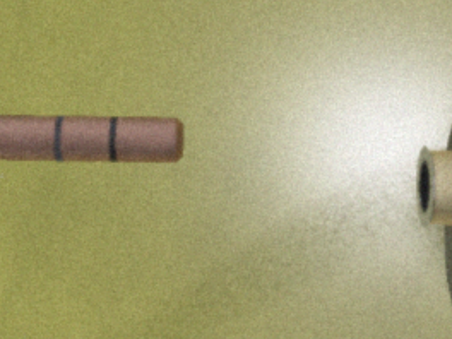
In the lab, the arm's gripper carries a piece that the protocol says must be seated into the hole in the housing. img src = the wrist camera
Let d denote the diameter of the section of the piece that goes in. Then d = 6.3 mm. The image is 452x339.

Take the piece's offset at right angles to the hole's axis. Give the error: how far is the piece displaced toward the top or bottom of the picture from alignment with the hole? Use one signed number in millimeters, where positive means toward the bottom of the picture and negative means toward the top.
-5.0 mm

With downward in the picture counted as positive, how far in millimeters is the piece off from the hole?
-5.0 mm

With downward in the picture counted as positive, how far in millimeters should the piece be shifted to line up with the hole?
+5.0 mm

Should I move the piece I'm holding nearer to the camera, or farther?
I should move it nearer.
